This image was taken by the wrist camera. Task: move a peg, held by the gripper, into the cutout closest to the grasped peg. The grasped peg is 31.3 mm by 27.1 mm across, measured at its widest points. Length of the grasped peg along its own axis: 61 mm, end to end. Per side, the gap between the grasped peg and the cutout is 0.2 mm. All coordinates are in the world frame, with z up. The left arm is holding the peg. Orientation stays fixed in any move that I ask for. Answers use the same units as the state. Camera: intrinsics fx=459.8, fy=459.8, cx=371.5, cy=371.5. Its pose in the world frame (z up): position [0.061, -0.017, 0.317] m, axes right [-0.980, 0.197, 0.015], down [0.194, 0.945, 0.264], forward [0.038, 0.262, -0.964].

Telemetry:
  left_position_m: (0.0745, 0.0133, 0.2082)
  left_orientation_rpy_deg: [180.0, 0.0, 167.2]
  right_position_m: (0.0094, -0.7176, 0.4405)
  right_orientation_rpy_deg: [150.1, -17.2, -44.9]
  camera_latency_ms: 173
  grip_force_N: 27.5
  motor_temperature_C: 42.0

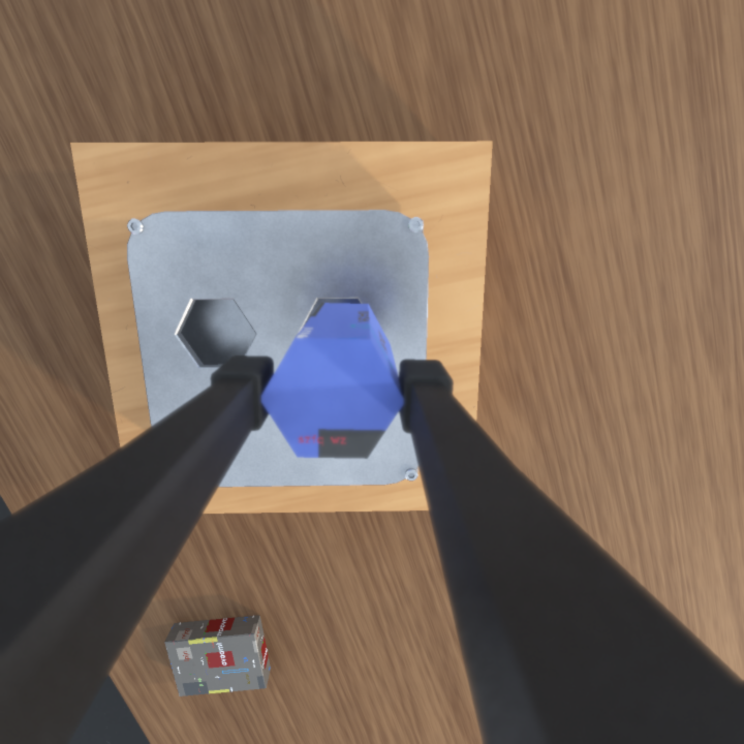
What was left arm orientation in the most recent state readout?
[180.0, 0.0, 167.2]
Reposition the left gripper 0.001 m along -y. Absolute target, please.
(0.0745, 0.0123, 0.2082)
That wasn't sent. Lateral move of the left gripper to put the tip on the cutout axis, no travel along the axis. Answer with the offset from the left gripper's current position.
(0.0039, 0.0011, 0.0000)
